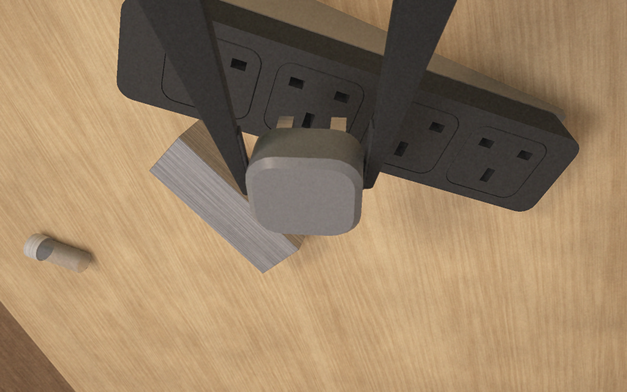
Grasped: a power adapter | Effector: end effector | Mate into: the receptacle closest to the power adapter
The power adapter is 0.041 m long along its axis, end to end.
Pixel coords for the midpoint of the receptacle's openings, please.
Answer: [313, 107]
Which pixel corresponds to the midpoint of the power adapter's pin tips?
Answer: [313, 138]
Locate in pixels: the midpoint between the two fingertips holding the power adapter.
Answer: [307, 188]
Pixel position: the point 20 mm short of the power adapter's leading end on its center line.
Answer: [309, 167]
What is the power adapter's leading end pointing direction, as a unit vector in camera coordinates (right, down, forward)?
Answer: [0.09, -0.68, 0.73]
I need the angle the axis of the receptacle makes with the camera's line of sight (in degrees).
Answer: 28°
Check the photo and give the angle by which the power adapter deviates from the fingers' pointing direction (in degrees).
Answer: 72°
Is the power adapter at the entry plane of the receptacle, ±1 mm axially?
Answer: no
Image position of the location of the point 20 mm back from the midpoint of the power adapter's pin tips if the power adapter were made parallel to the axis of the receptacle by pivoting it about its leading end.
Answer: [312, 164]
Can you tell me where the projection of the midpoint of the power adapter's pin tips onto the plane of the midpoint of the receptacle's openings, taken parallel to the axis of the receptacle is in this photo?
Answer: [314, 111]
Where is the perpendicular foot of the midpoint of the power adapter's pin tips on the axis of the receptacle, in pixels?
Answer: [311, 134]
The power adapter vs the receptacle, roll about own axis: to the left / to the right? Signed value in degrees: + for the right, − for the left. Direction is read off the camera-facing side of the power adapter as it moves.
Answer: -20
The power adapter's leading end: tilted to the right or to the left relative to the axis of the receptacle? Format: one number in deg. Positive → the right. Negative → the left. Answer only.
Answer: 3
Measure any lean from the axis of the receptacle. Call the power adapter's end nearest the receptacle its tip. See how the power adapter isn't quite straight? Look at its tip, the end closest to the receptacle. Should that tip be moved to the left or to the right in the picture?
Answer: Left
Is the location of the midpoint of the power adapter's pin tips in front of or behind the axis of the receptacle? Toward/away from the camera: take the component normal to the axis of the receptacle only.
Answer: behind
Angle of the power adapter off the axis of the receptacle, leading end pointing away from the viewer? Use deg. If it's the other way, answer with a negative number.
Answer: -4
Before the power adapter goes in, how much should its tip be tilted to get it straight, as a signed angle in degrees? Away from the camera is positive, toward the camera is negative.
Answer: +4°
